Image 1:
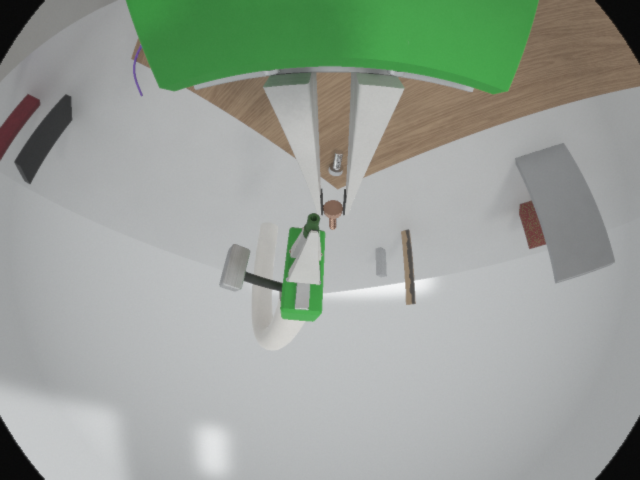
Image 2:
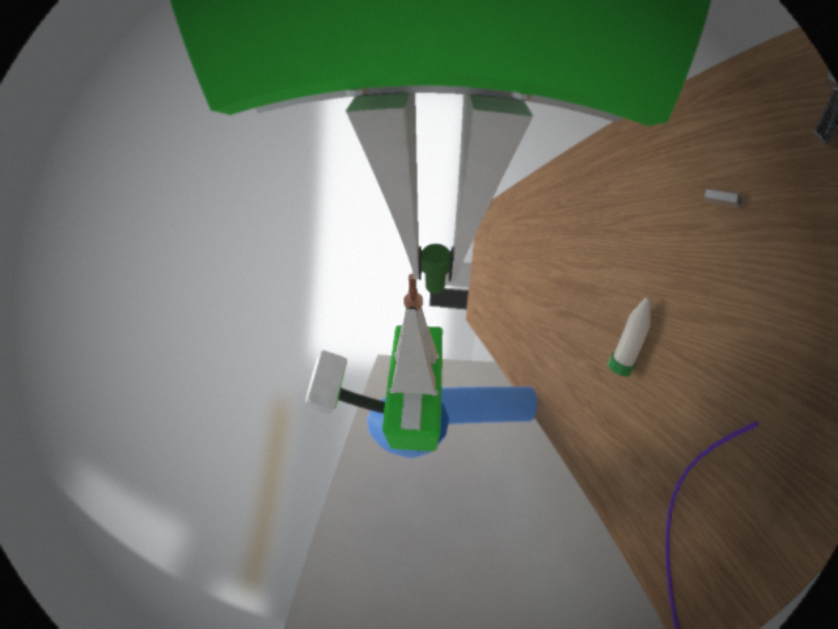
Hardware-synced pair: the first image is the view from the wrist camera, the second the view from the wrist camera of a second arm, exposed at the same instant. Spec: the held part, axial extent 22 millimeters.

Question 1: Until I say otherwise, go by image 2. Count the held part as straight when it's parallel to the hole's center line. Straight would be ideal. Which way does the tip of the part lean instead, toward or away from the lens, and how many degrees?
Away from the lens, 10°
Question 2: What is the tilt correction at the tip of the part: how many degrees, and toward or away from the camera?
10° toward the camera
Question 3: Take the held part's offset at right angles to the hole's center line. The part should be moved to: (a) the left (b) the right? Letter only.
b
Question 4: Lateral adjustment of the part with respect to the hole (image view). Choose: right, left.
Right
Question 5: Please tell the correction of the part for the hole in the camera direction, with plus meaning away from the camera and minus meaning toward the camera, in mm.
-13.2 mm
